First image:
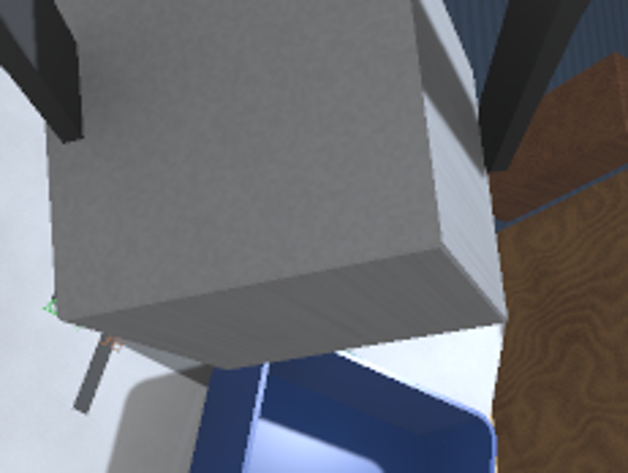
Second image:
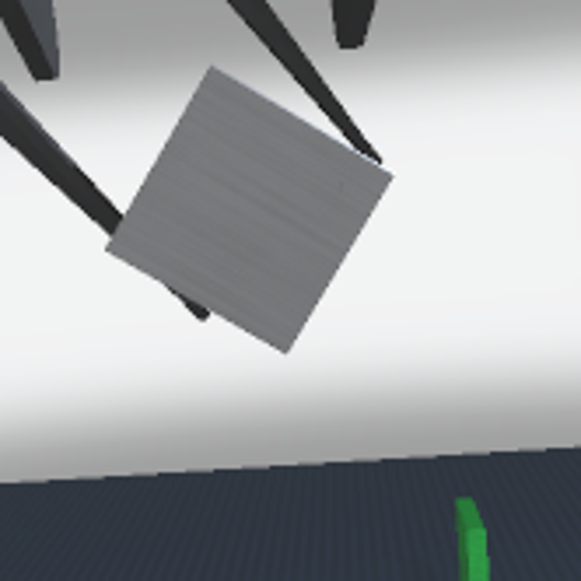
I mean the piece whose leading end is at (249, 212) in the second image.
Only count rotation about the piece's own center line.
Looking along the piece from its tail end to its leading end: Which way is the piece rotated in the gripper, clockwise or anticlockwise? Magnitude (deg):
clockwise, 18°

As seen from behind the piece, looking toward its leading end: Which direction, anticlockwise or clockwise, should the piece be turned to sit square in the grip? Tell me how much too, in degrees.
anticlockwise, 18°

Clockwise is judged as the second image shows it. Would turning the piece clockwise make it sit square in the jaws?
yes

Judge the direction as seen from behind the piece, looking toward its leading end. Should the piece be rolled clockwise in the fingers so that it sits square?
no
